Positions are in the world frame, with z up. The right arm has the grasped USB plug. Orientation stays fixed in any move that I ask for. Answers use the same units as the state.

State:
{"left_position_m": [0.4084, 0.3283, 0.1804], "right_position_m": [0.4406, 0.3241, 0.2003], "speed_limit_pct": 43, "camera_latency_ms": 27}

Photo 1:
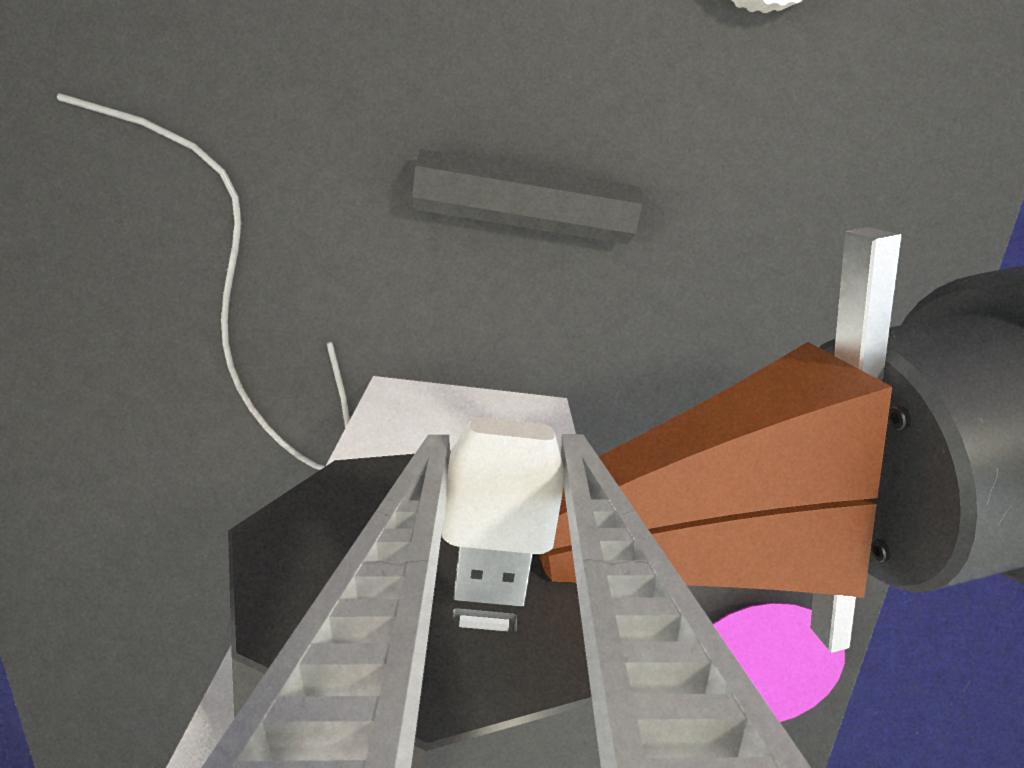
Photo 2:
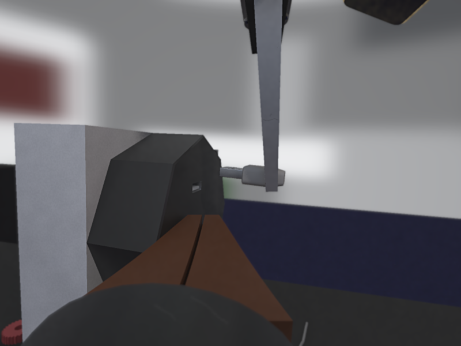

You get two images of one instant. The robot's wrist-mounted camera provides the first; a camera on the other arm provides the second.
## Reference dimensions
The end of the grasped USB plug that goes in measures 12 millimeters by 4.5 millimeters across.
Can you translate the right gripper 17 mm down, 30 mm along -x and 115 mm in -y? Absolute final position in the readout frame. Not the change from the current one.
[0.4106, 0.2091, 0.1833]
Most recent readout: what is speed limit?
43%
